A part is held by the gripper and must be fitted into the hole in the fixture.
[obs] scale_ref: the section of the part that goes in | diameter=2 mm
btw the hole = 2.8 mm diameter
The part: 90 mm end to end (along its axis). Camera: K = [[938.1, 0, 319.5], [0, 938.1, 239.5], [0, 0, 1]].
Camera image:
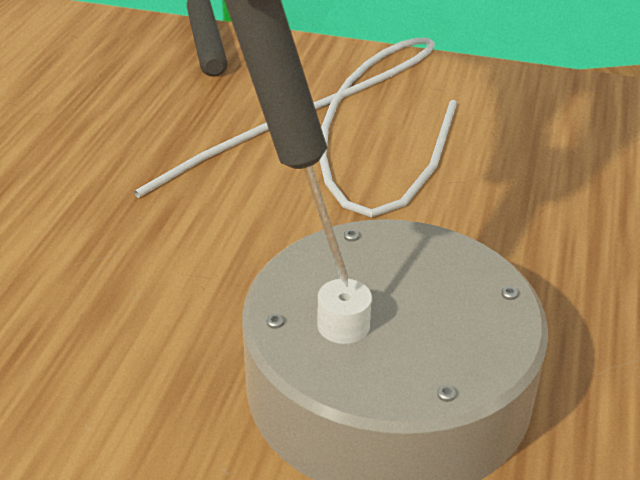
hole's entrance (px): (344, 296)
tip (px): (347, 286)
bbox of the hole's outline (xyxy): [338, 292, 350, 300]
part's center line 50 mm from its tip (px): (281, 87)
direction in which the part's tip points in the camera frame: [0.28, 0.84, 0.45]
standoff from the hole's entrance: 2.7 mm
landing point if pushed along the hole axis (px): (346, 295)
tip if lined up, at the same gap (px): (345, 287)

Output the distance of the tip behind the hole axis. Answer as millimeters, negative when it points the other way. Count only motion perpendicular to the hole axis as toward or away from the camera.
0.3

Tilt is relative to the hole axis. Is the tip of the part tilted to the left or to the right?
The tip is tilted to the right.

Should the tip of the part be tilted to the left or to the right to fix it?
The tip should be tilted to the left.

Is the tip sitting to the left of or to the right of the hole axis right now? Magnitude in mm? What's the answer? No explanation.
right, 0.5 mm

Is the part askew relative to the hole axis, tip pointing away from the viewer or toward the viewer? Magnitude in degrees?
toward, 10 degrees
